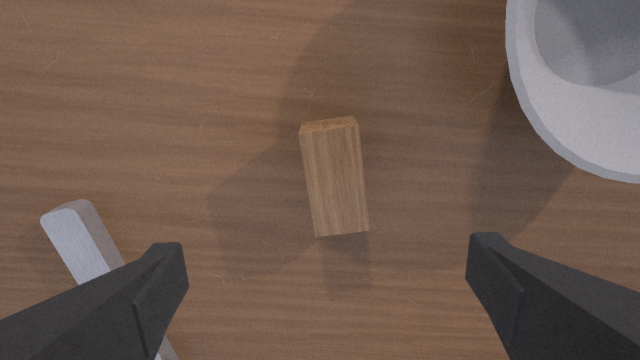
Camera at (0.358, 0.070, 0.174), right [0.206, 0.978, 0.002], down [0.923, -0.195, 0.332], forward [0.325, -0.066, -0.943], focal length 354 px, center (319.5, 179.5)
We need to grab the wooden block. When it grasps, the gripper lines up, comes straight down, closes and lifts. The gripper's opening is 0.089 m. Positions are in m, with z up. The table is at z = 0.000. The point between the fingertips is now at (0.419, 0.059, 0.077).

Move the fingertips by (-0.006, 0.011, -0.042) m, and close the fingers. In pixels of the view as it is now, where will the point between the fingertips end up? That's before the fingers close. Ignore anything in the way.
(345, 188)

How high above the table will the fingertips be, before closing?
0.035 m

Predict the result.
The fingers miss it, and close on air.
